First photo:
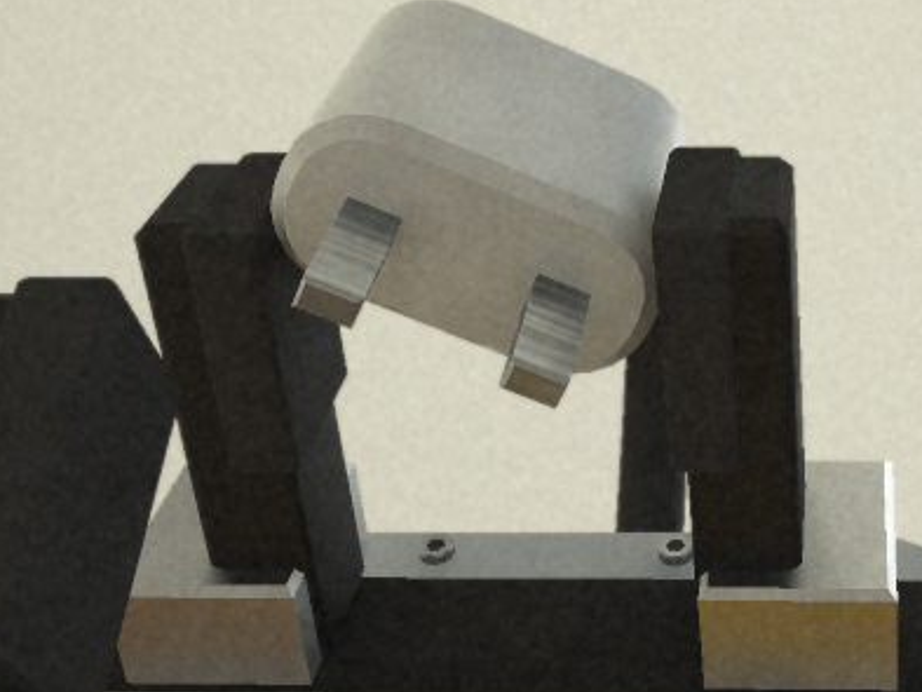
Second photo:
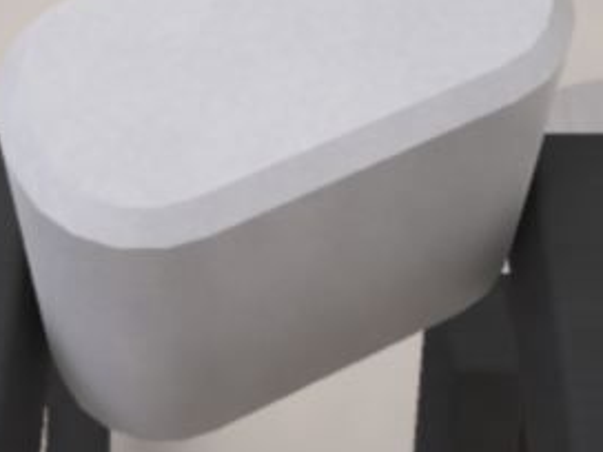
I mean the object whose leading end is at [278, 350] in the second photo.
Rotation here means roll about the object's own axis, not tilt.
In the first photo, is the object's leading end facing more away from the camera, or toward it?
Toward
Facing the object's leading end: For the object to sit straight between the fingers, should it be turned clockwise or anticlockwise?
Anticlockwise
